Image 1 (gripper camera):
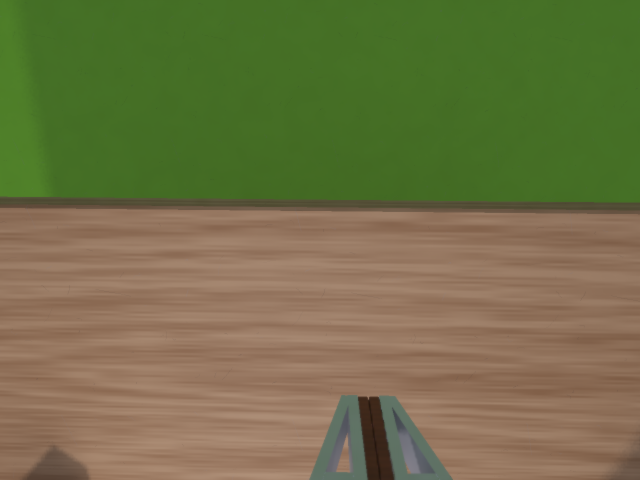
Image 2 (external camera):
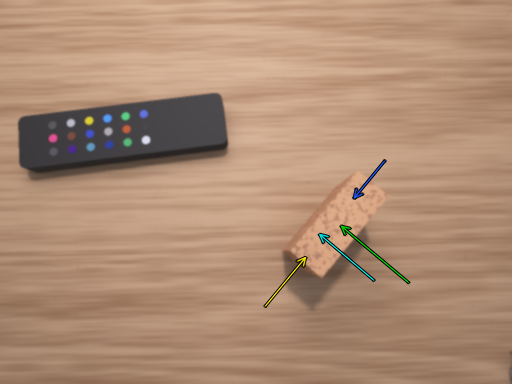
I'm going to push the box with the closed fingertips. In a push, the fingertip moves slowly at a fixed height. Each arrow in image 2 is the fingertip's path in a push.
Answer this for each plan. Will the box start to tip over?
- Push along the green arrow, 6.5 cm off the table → Yes.
